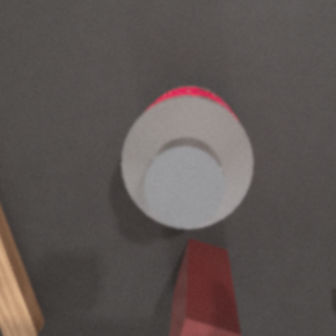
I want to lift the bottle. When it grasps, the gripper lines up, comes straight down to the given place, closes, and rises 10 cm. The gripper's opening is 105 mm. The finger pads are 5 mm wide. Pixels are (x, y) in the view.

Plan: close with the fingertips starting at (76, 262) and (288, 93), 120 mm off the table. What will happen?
It's held firmly, and lifts cleanly.
